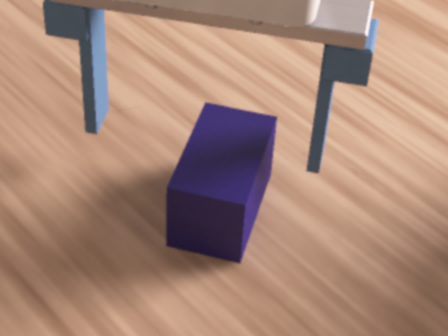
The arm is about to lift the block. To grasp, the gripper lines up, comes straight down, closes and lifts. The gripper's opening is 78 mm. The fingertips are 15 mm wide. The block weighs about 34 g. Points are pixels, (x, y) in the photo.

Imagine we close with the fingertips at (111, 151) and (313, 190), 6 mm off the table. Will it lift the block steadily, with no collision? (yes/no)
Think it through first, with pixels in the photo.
Way in: clear.
The fingers overlap it by 23 mm from their tips.
Width at the pads: 28 mm
Once gripped, the pads press on it head-on.
Weight: about 34 g
Center of mass: (222, 180), 12 mm horizontally from the middle of where it's gripped
The pads can hold that.
Answer: yes
